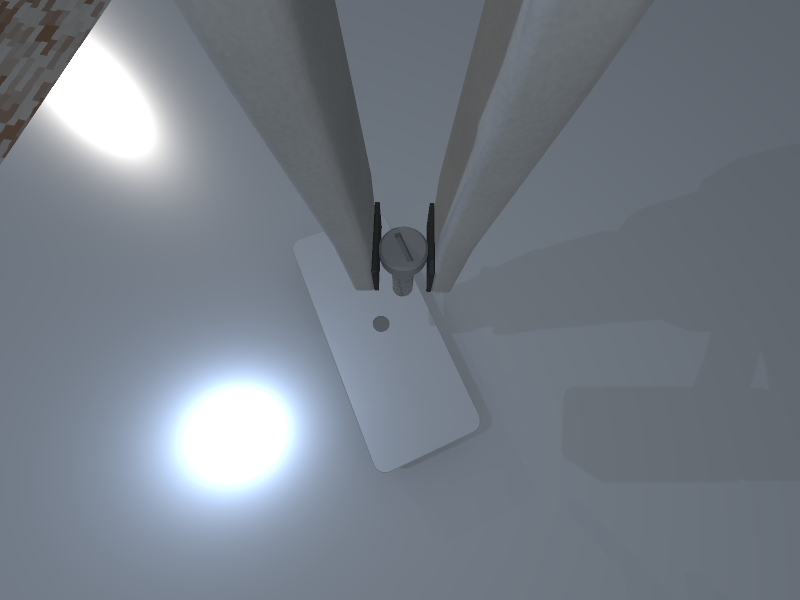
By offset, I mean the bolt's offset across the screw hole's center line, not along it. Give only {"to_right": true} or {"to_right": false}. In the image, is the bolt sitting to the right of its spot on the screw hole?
{"to_right": true}

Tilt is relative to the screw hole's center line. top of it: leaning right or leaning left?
left

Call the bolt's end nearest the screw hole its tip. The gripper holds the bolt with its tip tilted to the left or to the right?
The tip is tilted to the right.

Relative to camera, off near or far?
Far

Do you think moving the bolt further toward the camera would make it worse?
No

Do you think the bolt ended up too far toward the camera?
No
